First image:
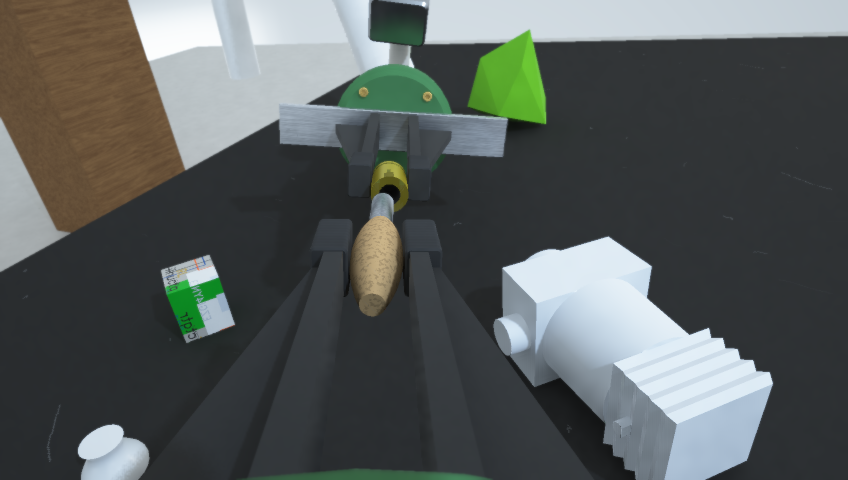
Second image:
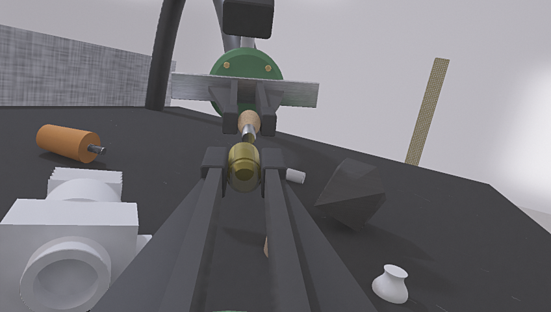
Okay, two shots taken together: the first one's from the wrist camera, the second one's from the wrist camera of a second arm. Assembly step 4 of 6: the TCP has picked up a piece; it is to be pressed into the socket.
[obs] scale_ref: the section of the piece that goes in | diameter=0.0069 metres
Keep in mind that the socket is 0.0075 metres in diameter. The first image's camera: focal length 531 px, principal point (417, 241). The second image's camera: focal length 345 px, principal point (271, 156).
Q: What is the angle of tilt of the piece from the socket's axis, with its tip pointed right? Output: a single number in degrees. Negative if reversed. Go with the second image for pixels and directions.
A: -2

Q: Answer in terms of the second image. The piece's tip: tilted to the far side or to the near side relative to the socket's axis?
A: near side

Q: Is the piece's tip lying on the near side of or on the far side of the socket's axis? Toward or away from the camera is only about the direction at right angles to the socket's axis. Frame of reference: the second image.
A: near side

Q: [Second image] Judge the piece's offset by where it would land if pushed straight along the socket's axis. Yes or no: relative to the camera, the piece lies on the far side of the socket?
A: No
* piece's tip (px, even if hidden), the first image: (382, 202)
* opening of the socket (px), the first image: (389, 194)
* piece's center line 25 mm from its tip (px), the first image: (379, 236)
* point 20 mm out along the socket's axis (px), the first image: (390, 213)
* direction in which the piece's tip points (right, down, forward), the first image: [-0.02, -0.44, 0.90]
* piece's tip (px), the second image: (248, 138)
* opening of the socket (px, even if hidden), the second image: (243, 156)
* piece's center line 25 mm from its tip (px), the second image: (248, 127)
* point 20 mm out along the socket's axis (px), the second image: (243, 141)
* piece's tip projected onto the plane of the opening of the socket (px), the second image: (249, 150)
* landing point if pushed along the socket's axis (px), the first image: (383, 187)

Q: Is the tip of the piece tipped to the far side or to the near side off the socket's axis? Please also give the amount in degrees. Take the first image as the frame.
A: 4° to the near side

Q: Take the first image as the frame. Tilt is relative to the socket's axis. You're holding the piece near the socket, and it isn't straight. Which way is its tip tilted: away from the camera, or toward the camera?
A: toward
